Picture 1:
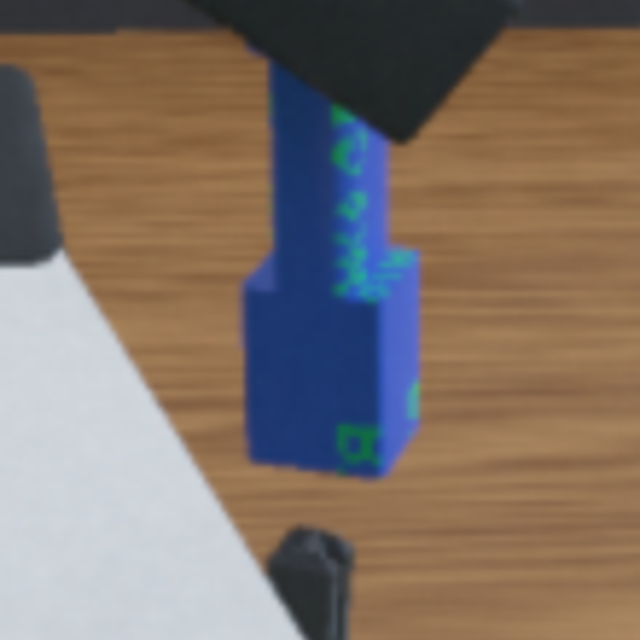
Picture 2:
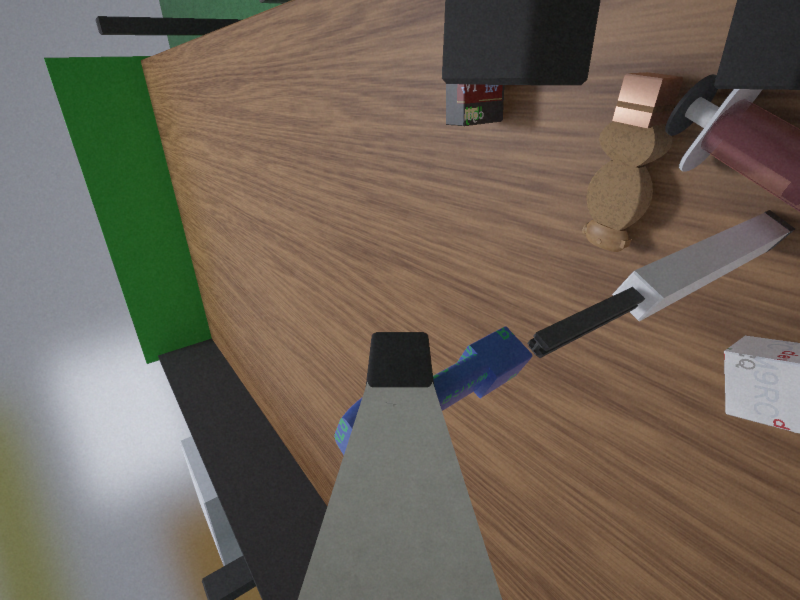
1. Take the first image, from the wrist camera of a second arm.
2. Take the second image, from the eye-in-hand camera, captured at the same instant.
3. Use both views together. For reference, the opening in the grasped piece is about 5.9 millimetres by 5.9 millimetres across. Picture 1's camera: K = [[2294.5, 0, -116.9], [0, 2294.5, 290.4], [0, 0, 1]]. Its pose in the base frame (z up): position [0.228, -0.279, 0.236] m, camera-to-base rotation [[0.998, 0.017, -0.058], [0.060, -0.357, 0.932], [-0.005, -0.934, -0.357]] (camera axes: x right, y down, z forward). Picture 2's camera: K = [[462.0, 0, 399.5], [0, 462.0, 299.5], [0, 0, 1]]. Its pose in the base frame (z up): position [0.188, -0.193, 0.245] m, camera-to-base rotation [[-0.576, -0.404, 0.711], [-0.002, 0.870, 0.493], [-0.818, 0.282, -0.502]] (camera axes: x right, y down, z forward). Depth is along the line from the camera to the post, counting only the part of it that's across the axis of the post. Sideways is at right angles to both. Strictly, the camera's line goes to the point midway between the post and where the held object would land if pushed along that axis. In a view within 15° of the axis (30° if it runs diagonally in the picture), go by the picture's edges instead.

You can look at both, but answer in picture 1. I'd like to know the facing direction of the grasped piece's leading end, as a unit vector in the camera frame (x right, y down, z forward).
[0.09, 0.93, 0.36]
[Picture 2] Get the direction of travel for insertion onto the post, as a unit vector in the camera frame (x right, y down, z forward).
[0.82, -0.28, 0.50]
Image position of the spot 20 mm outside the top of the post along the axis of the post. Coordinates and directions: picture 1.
[328, 295]
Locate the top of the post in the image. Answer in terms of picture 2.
[535, 346]
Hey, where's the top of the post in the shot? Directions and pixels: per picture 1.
[311, 539]
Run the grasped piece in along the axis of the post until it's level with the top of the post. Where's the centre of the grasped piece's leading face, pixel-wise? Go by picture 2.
[533, 340]
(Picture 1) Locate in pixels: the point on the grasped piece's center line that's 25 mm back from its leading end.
[328, 124]
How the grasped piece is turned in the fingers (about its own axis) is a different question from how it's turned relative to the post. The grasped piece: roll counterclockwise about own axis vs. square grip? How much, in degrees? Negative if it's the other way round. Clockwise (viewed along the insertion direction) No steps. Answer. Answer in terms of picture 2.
-28
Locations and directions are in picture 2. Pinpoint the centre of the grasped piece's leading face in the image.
[510, 351]
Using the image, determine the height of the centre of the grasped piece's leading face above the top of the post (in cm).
0.88 cm
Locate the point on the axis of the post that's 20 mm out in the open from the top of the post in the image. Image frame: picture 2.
[481, 373]
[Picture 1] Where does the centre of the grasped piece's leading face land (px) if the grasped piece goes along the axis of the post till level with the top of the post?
[326, 549]
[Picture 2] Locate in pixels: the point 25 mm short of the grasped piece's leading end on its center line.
[442, 390]
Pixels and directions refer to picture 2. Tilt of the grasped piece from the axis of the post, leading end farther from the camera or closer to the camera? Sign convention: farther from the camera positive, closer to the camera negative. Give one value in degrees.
3
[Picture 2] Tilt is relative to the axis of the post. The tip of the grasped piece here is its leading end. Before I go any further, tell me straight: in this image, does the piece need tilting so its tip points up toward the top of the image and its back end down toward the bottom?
No
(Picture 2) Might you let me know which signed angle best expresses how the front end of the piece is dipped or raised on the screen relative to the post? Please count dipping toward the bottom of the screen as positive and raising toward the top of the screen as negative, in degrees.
-3°
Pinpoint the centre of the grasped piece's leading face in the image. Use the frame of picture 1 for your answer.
[333, 444]
